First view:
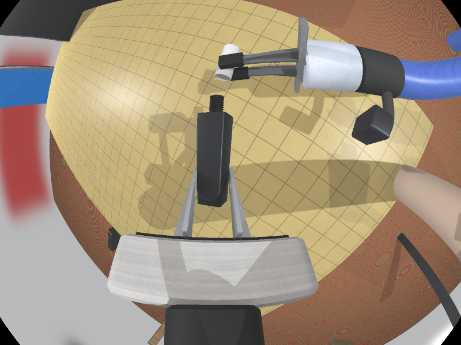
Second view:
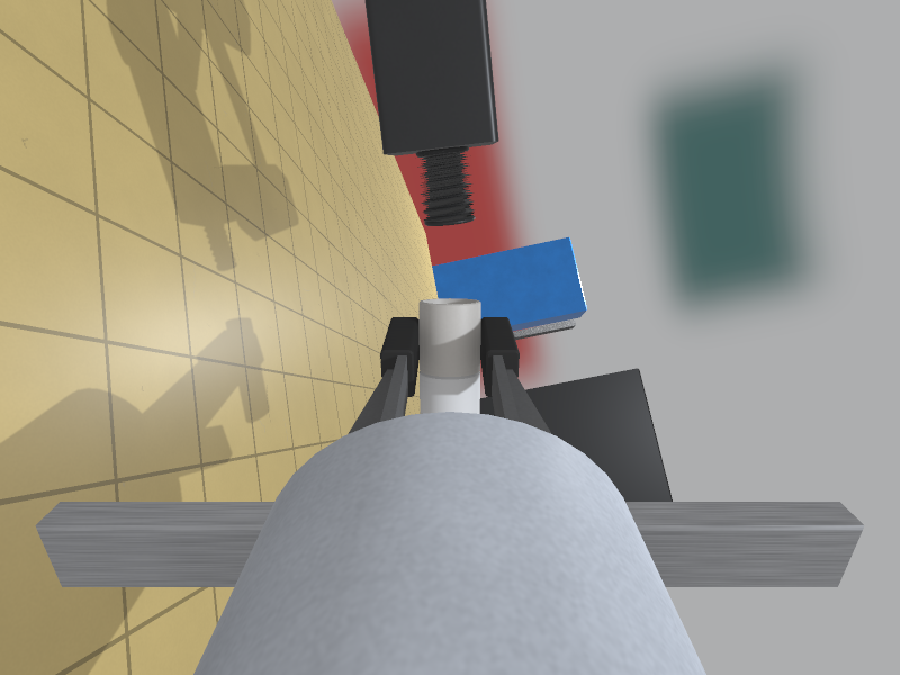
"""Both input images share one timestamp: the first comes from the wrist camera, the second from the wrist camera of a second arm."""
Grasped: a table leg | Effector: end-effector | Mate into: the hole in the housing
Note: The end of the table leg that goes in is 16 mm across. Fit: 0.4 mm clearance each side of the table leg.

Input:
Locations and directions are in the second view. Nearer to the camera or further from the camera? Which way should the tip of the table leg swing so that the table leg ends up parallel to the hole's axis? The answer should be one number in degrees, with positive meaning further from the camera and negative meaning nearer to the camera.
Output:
-10

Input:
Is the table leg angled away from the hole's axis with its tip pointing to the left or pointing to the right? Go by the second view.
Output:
right

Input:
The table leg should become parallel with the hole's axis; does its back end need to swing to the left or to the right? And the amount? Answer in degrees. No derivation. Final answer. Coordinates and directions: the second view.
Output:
right, 6 deg

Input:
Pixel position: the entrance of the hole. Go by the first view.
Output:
(222, 77)

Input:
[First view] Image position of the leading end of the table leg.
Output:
(217, 96)

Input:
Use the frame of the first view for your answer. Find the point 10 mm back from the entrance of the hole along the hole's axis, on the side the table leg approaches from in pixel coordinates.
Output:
(220, 85)

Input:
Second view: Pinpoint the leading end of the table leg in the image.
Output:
(449, 222)

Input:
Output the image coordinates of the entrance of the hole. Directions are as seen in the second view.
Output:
(449, 301)

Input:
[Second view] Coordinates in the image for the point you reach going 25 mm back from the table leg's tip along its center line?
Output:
(440, 132)

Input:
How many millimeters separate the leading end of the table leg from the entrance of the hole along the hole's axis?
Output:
24 mm

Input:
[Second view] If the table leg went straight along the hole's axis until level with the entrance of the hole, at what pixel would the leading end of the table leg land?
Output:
(449, 301)

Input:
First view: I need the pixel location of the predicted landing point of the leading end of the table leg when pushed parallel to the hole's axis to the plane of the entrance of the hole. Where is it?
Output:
(222, 77)
